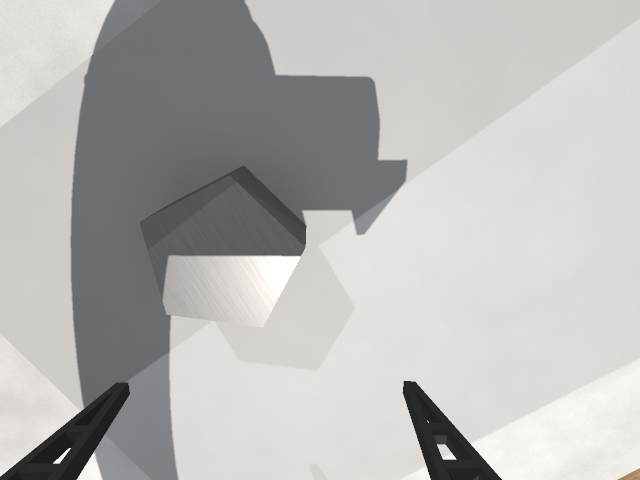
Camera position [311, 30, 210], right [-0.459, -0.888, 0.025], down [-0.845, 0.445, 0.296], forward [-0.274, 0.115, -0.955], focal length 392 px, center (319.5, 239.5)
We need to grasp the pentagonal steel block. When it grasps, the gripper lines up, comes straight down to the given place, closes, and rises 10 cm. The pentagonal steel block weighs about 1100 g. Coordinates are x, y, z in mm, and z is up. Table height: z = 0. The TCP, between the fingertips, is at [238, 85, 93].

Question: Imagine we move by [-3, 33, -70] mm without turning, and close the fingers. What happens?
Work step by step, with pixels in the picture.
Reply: Open fingertips: [139, 331] and [320, 331]
Their height above the table: 24 mm
Way in: clear.
Between the pads: nothing. They close 8 mm to the side of it.
Answer: The fingers miss it, and close on air.

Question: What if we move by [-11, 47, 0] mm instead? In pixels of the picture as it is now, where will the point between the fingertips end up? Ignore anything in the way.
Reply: [172, 459]

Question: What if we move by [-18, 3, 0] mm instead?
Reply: [283, 427]

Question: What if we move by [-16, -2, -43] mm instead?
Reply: [298, 351]

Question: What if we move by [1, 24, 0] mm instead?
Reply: [207, 412]

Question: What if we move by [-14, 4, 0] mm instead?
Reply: [277, 420]

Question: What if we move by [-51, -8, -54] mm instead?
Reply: [341, 385]

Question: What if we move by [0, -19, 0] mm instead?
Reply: [315, 365]
